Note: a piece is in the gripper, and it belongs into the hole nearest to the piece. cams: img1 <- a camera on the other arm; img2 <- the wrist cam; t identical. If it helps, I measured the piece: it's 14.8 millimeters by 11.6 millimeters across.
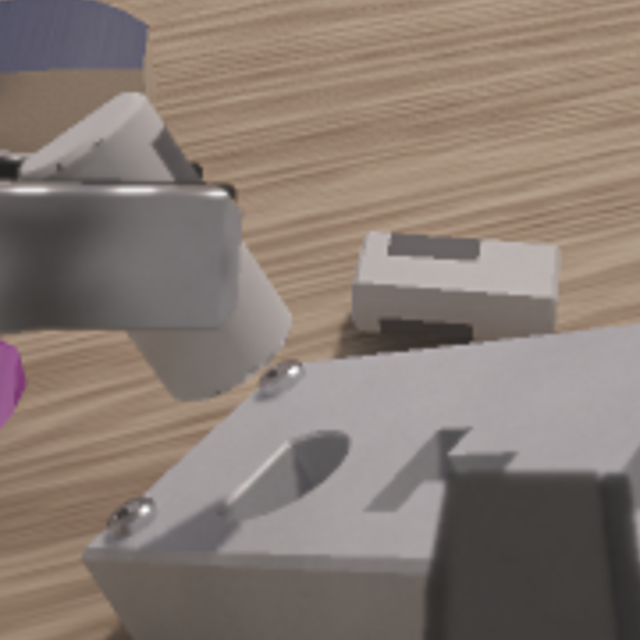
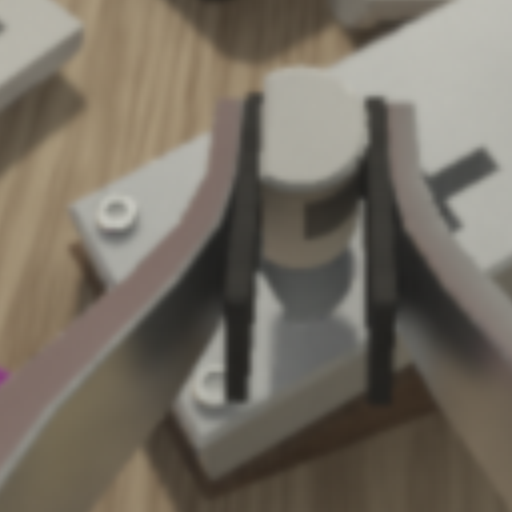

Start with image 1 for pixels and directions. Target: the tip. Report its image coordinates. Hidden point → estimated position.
[234, 359]
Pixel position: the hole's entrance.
[282, 474]
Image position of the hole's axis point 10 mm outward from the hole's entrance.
[237, 396]
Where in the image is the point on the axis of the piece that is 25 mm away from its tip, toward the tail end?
[97, 161]
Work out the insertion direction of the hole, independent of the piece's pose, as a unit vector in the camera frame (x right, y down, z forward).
[0.46, 0.83, 0.31]
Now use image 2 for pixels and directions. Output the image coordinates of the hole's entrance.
[297, 267]
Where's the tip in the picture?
[300, 213]
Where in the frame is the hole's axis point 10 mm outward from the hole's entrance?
[292, 237]
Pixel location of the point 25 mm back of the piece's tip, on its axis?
[300, 138]
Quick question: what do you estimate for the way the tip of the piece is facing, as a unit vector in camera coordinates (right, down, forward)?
[-0.02, 0.45, 0.89]
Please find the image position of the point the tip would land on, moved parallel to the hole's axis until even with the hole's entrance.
[306, 257]
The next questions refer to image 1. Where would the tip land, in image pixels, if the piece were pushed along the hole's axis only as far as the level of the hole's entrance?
[296, 470]
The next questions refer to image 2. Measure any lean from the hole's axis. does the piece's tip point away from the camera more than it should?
yes
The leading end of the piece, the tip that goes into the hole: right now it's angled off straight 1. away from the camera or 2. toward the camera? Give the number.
1
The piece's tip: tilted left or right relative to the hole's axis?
Left
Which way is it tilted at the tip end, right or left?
left
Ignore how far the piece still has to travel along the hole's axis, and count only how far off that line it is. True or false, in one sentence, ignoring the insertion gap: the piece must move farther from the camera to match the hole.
False, it must not move farther from the camera.
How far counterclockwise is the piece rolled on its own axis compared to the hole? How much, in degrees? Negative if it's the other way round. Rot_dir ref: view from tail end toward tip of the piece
-32
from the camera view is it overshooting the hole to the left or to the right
to the right
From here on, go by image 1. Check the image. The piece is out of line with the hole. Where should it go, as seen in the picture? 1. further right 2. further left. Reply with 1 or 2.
2
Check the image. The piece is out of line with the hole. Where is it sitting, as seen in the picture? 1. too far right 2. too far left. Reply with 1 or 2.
1
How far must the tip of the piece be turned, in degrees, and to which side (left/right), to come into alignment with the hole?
5 degrees, left
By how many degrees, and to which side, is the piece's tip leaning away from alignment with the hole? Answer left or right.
5 degrees, right
